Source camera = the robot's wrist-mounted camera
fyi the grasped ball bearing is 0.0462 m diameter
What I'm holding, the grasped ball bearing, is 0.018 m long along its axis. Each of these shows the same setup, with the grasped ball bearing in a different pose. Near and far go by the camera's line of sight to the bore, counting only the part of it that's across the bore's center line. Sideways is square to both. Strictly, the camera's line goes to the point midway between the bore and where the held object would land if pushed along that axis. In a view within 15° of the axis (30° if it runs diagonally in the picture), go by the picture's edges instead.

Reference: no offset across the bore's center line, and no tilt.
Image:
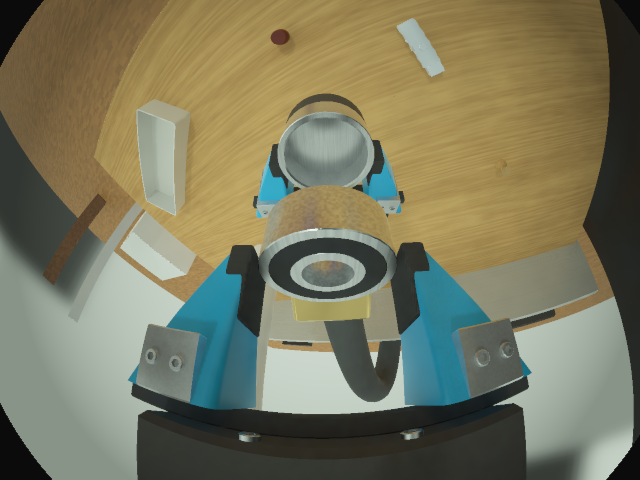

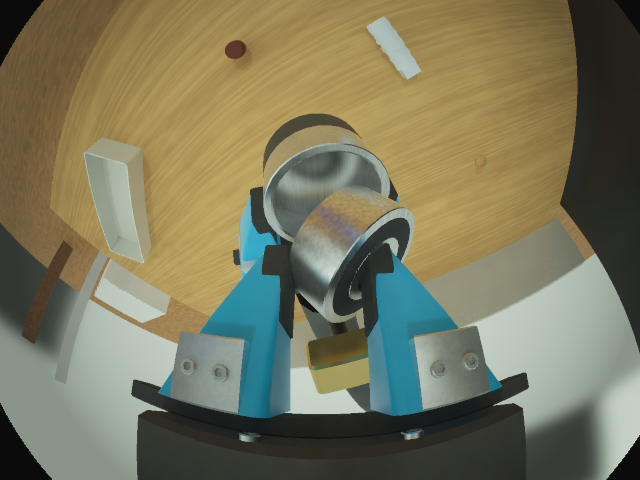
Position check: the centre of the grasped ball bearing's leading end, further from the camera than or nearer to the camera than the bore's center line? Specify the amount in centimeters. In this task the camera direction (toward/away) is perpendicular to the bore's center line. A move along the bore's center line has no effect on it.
0.44 cm further
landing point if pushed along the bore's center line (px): [328, 212]

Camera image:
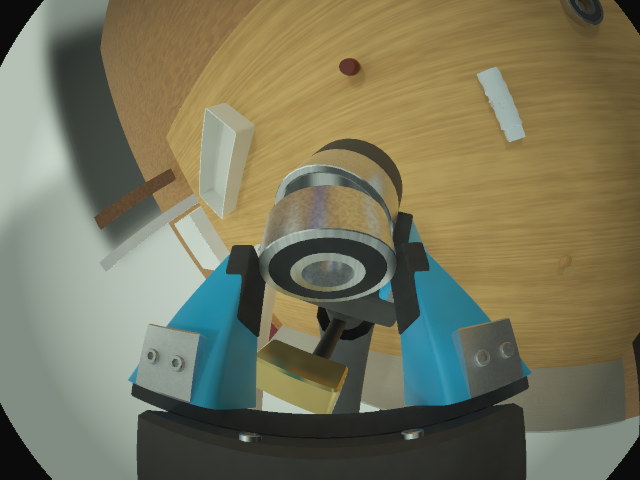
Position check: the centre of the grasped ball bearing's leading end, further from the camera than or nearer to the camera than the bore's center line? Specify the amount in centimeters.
0.52 cm nearer
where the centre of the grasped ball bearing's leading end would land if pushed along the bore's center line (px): [336, 218]

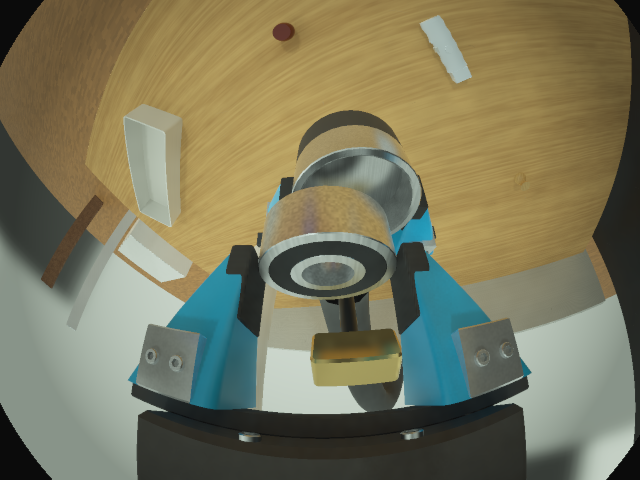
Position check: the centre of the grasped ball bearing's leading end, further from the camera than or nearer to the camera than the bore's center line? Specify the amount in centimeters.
0.05 cm further
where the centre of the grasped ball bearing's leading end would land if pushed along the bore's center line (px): [325, 209]

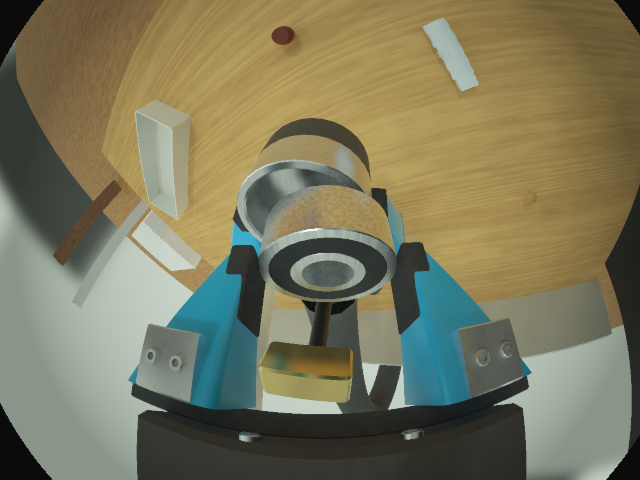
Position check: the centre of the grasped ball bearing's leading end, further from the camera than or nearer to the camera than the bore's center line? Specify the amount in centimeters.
0.01 cm further
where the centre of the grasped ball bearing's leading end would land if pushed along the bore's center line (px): [328, 224]
